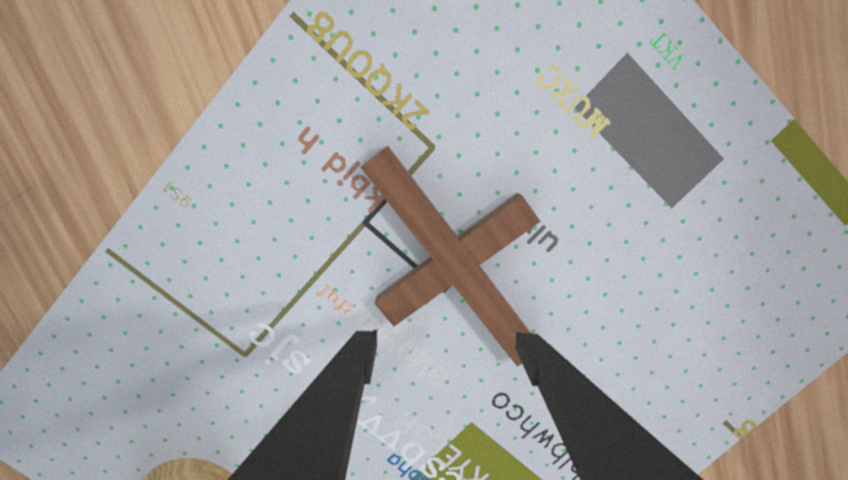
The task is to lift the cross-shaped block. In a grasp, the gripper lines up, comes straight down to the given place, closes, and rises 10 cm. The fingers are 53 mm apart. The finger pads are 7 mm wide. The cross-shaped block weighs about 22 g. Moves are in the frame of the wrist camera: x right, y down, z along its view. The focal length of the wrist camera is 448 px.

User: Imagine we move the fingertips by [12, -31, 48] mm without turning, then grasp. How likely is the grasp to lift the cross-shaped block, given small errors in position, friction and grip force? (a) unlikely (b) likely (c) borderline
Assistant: c

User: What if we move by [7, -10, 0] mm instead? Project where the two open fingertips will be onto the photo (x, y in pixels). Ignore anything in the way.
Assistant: [396, 312] and [533, 314]
